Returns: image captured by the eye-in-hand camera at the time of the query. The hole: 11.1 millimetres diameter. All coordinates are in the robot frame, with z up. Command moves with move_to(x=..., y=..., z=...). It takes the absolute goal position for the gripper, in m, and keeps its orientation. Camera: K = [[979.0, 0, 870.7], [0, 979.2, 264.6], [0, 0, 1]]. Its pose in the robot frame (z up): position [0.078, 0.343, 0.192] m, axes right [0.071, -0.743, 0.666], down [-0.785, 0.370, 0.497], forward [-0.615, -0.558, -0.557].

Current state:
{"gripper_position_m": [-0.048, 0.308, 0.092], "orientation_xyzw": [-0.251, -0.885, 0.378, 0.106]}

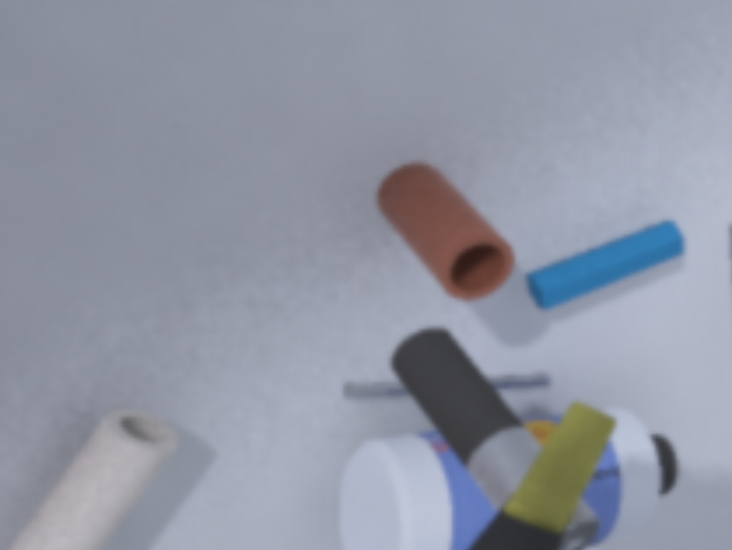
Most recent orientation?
[-0.251, -0.885, 0.378, 0.106]
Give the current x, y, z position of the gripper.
[-0.048, 0.308, 0.092]
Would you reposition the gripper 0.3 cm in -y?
move_to(x=-0.048, y=0.305, z=0.092)
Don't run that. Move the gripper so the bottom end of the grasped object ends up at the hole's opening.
move_to(x=-0.058, y=0.287, z=0.064)
